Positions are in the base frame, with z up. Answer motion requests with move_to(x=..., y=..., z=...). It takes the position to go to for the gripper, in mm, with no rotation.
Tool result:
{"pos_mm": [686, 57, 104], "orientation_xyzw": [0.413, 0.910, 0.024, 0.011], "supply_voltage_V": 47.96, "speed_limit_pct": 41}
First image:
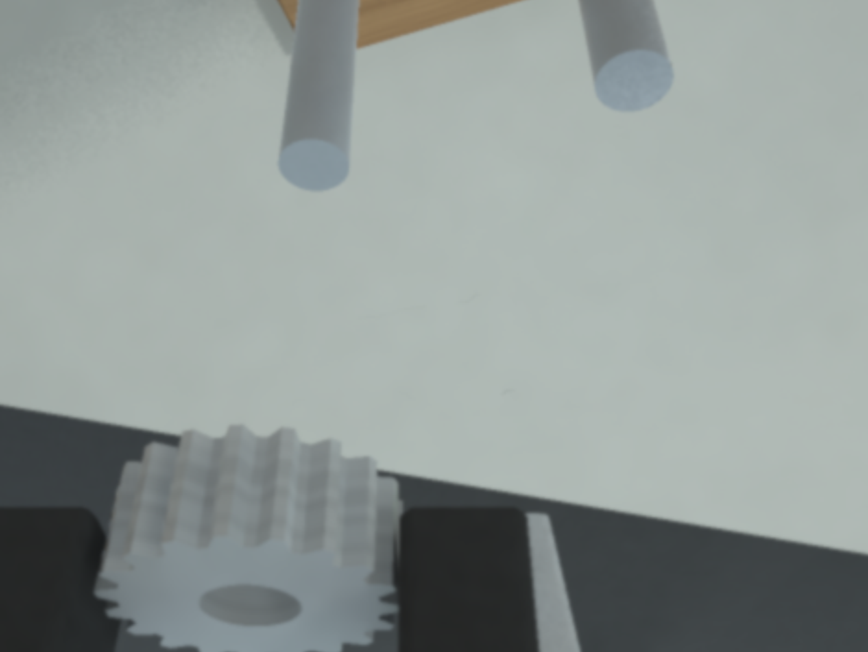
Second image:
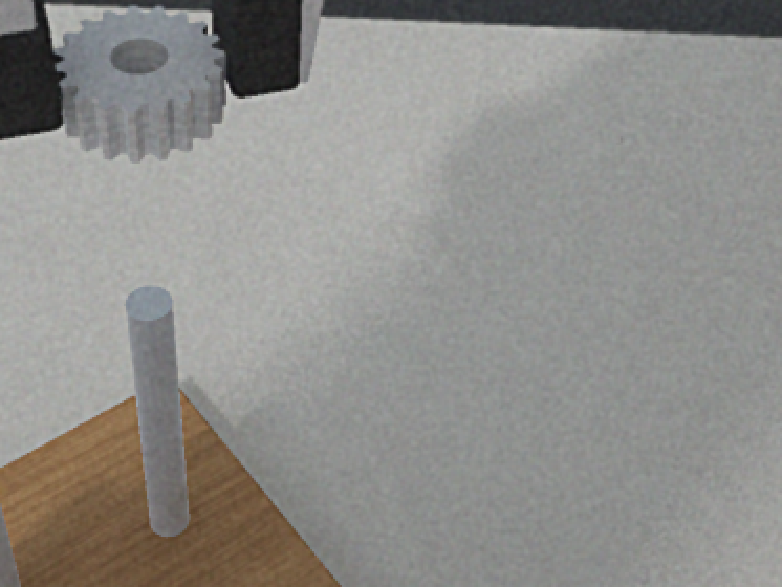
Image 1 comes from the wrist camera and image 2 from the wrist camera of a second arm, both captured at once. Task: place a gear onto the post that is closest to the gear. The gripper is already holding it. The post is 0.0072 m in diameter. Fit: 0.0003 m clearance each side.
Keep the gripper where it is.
move_to(x=686, y=57, z=104)
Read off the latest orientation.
[0.413, 0.910, 0.024, 0.011]
